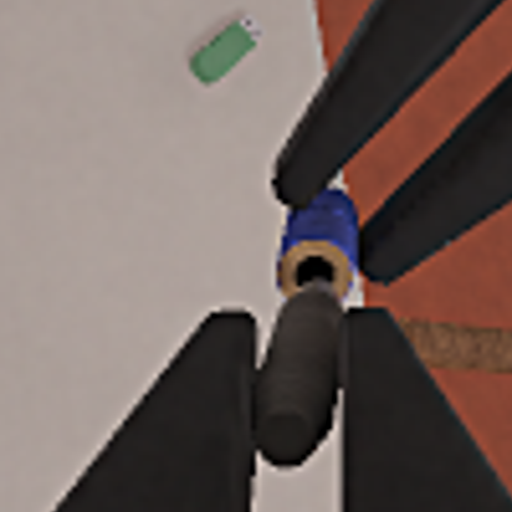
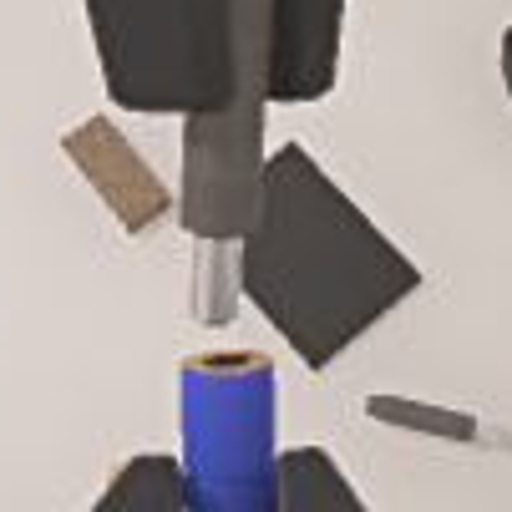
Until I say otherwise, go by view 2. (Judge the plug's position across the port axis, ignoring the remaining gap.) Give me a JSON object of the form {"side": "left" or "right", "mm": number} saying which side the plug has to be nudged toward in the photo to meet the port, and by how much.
{"side": "right", "mm": 1}

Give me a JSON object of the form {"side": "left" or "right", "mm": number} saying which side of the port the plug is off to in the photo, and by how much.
{"side": "left", "mm": 1}

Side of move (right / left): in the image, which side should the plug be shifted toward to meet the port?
Right

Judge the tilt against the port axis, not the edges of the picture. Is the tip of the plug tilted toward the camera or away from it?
away

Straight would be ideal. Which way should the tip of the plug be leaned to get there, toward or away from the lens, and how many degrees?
Toward the lens, 4°

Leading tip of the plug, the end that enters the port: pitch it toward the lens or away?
Toward the lens

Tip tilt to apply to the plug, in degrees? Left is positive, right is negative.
-5°

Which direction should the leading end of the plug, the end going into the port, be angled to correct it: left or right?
right
